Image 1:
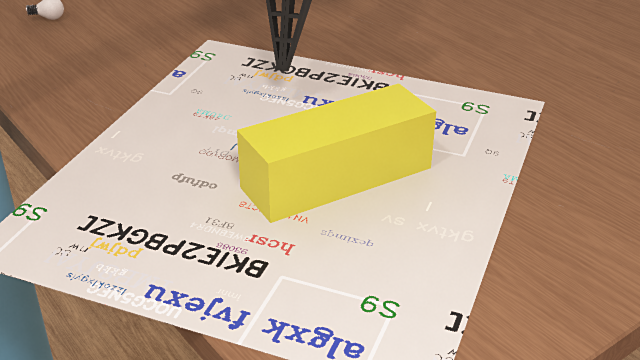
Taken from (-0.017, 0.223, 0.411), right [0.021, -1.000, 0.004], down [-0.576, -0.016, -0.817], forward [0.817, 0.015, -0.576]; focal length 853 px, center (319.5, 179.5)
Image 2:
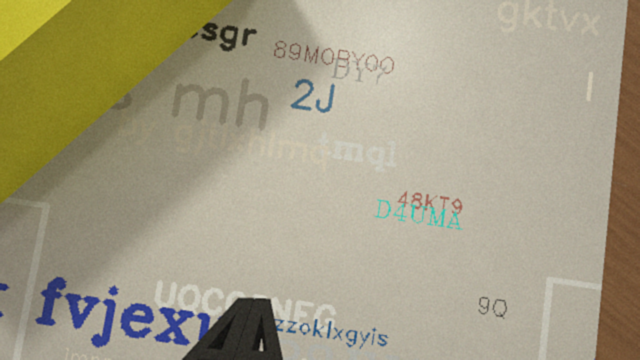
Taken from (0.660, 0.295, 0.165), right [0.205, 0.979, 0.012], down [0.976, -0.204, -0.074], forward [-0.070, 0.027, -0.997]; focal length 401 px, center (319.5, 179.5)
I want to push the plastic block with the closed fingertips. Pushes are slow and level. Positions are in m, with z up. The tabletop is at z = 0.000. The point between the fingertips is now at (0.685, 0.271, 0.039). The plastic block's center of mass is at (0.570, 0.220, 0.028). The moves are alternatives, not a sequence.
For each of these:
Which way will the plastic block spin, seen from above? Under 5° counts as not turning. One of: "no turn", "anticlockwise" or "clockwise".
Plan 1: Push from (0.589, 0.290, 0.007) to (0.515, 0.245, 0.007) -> anticlockwise
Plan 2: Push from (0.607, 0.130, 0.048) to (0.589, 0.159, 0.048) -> no turn
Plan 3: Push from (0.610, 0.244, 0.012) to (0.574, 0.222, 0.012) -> no turn
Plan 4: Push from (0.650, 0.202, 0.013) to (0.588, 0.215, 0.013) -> clockwise
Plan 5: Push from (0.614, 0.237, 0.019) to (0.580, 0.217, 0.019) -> clockwise
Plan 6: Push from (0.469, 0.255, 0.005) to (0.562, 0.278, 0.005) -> clockwise
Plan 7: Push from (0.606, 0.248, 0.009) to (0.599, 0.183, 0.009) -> clockwise
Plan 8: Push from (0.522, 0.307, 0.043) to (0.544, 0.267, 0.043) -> no turn
